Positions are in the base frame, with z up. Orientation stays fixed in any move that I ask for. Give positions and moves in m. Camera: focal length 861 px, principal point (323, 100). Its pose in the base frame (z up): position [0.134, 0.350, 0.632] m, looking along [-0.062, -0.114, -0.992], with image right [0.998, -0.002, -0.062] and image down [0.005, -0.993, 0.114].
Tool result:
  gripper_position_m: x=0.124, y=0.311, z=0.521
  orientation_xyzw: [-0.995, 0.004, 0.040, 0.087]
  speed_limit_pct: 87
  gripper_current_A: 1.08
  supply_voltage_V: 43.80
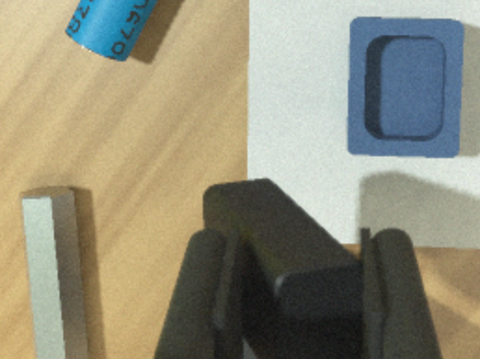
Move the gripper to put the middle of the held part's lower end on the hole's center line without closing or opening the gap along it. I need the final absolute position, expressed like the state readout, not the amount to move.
x=0.150, y=0.330, z=0.521
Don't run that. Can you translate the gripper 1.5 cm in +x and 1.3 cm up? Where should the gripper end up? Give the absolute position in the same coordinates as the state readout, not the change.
x=0.139, y=0.311, z=0.534
